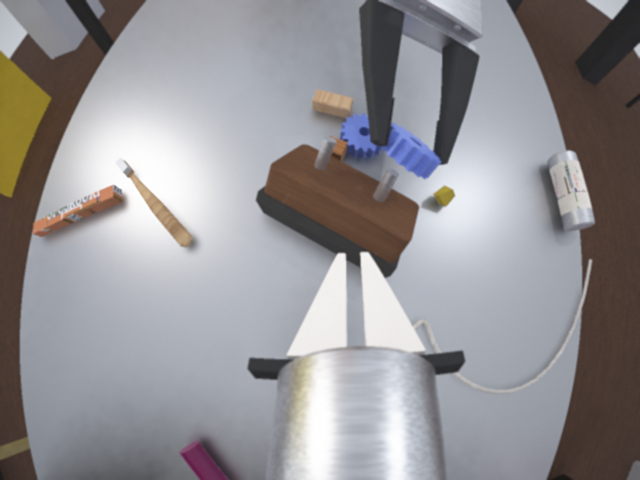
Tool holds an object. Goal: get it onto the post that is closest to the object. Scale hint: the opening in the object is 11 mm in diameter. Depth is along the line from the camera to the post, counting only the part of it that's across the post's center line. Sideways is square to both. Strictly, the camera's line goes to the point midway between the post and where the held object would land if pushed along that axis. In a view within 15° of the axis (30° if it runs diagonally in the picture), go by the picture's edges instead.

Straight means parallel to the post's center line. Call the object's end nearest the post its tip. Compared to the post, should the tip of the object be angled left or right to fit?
Right.
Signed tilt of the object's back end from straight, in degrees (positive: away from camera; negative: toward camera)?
+6.0°
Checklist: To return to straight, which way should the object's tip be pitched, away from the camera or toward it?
The tip should be pitched 6.0° away from the camera.
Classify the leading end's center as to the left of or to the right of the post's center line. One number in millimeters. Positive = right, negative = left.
2
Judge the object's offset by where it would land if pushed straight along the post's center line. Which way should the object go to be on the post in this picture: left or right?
left
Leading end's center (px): (403, 158)
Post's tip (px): (393, 171)
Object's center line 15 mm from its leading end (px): (415, 142)
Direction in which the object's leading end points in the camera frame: [-0.48, 0.65, 0.58]
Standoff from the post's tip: 15 mm
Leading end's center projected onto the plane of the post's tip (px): (394, 174)
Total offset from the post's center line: 4 mm
